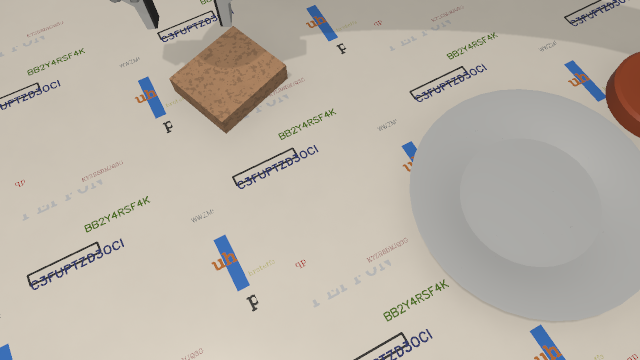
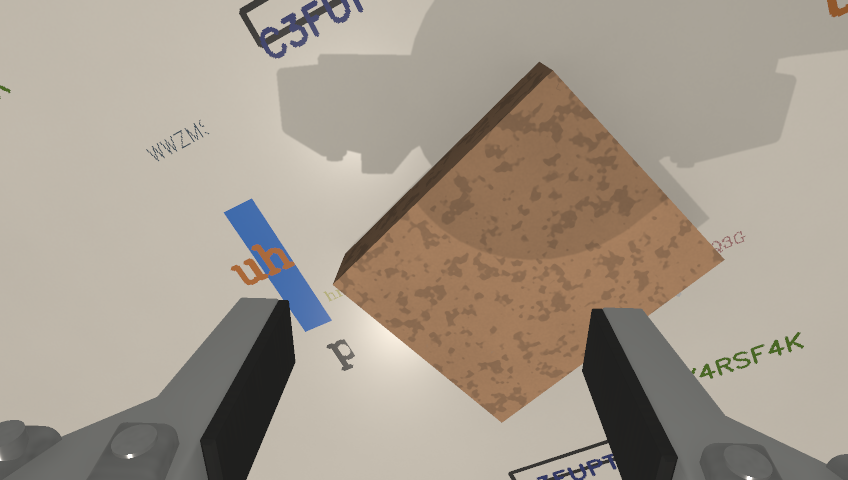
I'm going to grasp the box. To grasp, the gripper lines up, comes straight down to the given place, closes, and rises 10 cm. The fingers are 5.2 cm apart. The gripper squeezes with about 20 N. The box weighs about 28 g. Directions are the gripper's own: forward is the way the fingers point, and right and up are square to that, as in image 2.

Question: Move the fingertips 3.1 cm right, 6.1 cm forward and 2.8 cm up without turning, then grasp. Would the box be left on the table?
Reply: Yes

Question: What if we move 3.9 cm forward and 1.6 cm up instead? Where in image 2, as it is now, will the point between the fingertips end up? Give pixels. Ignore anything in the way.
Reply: [441, 181]

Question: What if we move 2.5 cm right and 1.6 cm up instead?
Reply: [592, 257]
